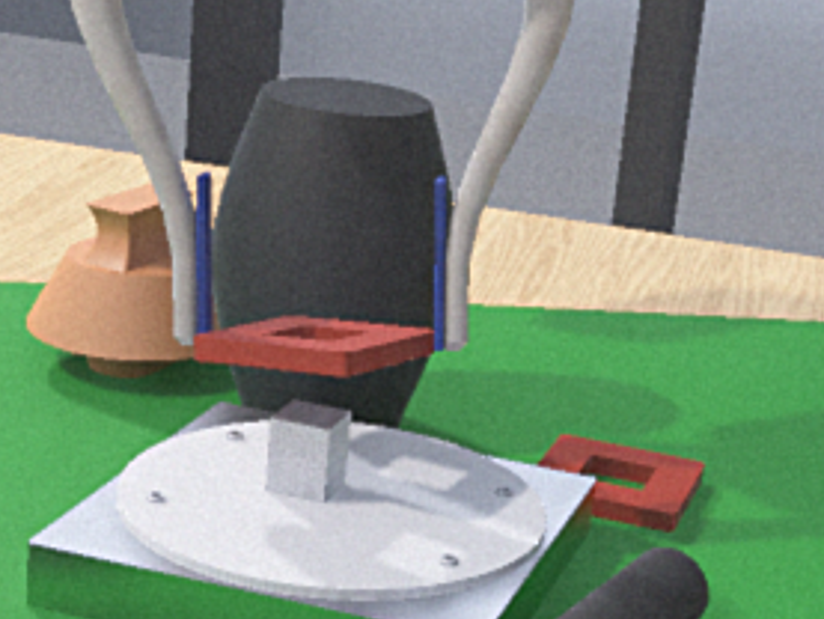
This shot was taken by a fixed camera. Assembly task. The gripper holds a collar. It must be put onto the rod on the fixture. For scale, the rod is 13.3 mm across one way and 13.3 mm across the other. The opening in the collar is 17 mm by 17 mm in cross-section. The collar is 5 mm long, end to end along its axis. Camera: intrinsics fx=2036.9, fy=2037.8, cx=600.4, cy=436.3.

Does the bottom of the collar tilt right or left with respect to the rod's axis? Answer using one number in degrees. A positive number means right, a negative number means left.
4.1
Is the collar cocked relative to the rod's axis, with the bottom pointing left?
No
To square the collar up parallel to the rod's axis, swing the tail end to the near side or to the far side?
Near side
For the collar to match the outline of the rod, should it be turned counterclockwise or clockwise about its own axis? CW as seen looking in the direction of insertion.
Counterclockwise
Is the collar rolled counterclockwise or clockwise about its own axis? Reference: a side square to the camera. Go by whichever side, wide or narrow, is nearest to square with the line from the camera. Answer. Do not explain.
Clockwise
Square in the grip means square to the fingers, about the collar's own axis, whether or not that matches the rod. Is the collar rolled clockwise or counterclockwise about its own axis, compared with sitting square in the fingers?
Clockwise
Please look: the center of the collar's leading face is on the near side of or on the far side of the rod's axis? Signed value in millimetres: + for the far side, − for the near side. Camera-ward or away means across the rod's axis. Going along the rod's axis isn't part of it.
6
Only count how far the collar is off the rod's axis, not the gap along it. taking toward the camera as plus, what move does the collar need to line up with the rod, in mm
+6 mm
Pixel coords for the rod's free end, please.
[311, 414]
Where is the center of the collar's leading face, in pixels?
[316, 356]
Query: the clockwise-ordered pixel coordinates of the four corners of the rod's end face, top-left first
[270, 418], [293, 399], [351, 411], [329, 430]
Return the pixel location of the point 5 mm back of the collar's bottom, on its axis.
[316, 333]
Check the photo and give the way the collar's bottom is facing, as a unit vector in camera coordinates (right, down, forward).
[-0.03, 0.98, 0.19]
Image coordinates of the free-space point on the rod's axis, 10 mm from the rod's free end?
[314, 370]
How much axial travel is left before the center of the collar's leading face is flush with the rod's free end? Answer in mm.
11 mm
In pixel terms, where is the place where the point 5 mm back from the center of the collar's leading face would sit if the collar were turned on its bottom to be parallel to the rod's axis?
[318, 334]
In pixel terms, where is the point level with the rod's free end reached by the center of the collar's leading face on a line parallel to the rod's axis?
[312, 405]
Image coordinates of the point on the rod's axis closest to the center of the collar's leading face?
[315, 365]
